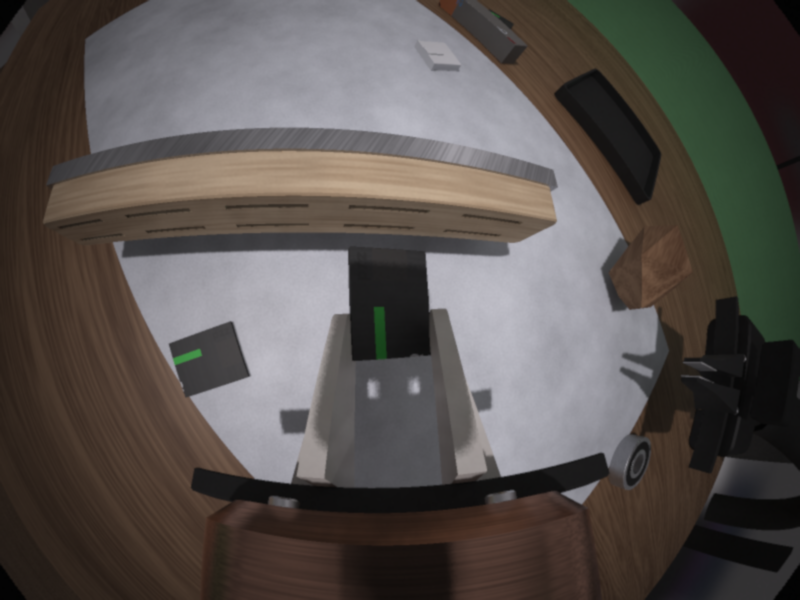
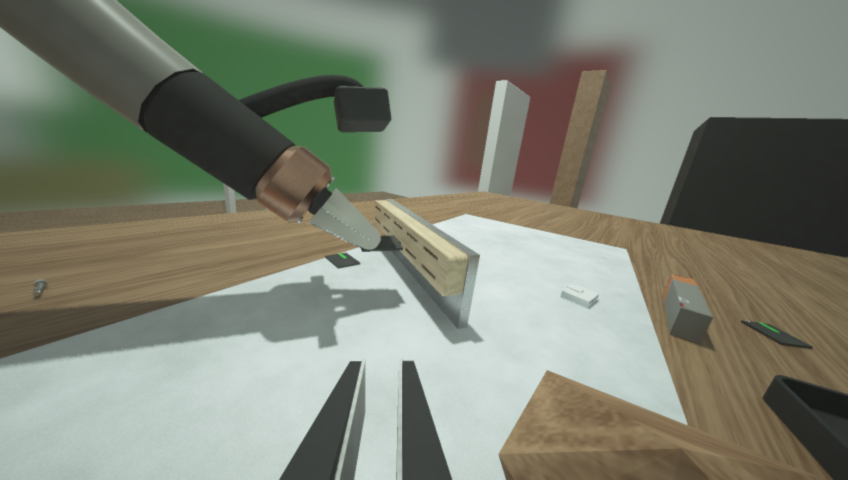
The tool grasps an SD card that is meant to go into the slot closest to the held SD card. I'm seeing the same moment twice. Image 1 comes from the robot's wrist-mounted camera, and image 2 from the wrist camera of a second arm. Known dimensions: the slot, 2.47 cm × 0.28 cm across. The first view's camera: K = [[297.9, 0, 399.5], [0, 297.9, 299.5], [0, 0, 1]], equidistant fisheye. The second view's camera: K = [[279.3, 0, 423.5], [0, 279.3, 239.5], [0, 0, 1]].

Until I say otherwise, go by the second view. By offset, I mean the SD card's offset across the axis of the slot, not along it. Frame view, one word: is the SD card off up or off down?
down

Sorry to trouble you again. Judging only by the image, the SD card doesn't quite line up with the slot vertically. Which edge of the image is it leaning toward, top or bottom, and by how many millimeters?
Bottom, 4.0 mm

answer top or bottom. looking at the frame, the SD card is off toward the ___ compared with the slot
bottom

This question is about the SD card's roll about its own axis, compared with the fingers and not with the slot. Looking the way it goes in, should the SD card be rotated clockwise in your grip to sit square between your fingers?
No

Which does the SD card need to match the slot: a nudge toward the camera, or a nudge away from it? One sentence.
It needs a nudge toward the camera.

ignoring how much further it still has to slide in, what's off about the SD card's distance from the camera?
it's too far

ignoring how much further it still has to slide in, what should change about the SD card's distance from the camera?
make it closer

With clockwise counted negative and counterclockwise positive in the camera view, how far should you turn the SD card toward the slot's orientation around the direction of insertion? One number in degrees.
+7°

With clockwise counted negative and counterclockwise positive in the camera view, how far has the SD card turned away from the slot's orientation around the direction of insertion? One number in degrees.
-7°
